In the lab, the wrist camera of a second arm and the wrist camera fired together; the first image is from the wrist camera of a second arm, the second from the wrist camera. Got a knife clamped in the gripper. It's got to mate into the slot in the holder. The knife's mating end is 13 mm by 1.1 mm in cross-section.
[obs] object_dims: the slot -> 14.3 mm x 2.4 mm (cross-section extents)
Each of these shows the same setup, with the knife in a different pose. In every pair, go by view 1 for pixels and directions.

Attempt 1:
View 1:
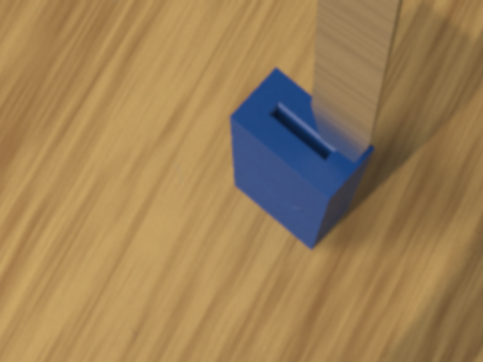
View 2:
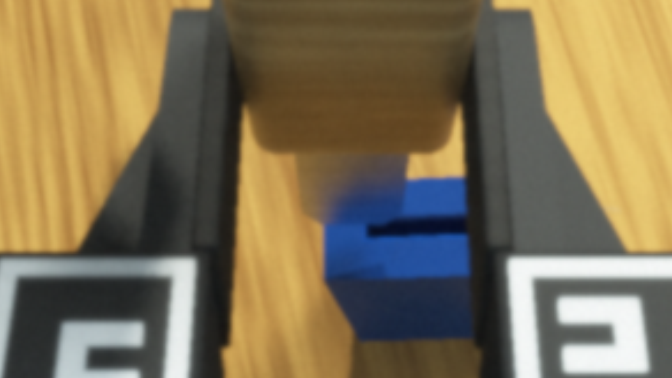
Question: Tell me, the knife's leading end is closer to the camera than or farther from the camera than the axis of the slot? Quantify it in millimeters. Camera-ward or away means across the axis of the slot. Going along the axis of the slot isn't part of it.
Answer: Closer, 3.7 mm
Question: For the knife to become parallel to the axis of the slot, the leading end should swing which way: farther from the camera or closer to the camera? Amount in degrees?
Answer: Farther, 8°
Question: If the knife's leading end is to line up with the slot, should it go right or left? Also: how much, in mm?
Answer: Left, 7.6 mm
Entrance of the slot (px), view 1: (302, 131)
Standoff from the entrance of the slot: 3.6 mm

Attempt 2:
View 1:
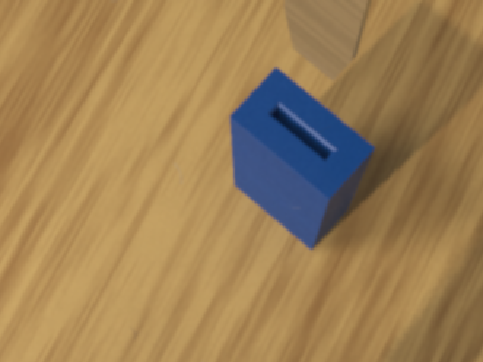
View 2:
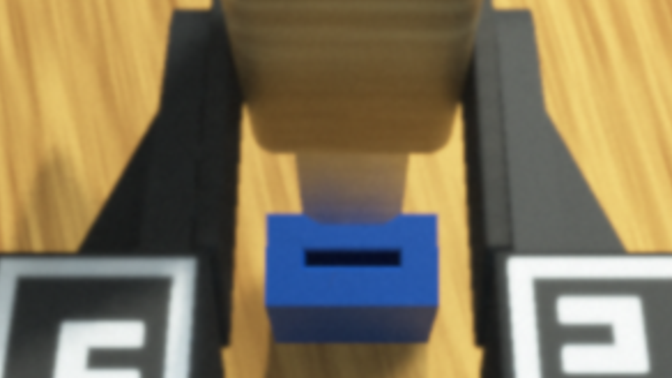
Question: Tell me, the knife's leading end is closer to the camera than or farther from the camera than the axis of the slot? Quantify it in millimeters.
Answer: 0.0 mm
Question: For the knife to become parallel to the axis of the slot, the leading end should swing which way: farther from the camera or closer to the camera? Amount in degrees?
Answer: 0°
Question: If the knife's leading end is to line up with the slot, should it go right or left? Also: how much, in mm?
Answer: 0.0 mm
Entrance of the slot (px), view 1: (302, 131)
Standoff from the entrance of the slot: 23.0 mm

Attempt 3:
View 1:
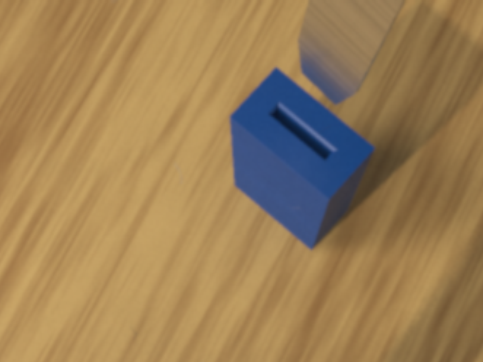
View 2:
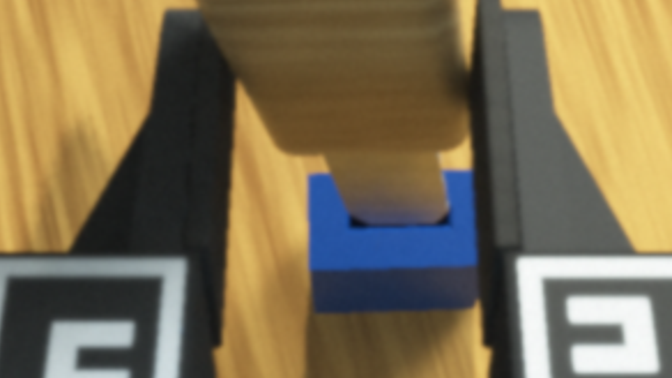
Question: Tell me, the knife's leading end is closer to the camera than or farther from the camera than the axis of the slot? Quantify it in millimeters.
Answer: Farther, 2.8 mm
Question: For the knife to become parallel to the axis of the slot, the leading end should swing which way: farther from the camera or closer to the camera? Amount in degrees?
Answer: Closer, 3°
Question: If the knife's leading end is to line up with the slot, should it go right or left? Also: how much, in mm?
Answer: Left, 1.6 mm
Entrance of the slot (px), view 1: (302, 131)
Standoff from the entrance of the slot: 11.6 mm
